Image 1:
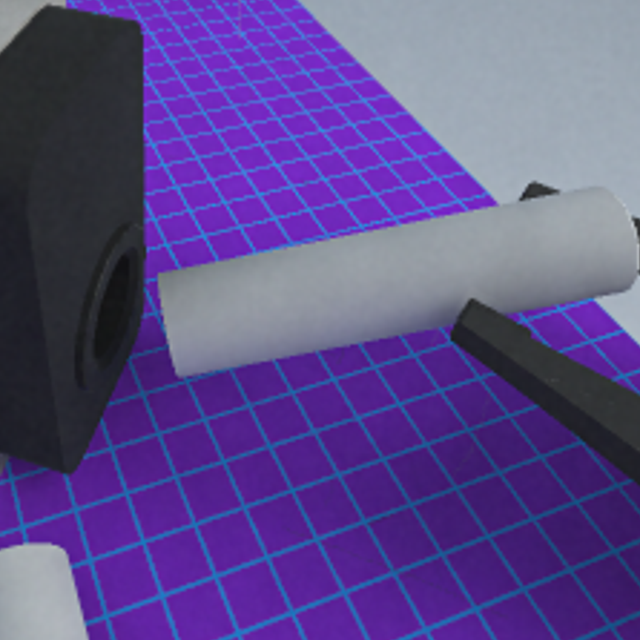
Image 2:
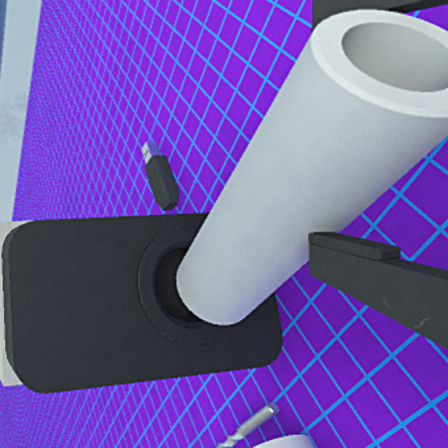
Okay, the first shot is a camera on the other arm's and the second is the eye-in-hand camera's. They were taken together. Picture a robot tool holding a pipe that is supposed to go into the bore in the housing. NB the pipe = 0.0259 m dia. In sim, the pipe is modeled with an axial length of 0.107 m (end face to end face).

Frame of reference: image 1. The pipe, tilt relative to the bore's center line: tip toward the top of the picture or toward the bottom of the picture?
Down
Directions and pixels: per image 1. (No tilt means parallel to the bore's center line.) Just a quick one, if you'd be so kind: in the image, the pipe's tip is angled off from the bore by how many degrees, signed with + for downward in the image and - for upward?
+26.0°
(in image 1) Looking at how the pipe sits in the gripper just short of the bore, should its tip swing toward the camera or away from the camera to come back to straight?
Its tip should swing 6.3° away from the camera.
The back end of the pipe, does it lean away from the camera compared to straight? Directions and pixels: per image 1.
Yes
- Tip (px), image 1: x=168, y=325
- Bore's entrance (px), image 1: x=117, y=308
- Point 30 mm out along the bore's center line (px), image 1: x=235, y=340
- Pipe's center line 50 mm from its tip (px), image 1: x=371, y=285
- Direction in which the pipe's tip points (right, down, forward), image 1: [-0.98, 0.20, 0.05]
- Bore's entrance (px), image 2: x=191, y=284
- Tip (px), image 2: x=214, y=286
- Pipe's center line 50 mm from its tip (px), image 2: x=267, y=219
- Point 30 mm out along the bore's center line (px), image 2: x=242, y=289
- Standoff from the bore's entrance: 13 mm
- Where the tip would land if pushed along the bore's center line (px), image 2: x=193, y=284
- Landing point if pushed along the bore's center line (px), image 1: x=117, y=311
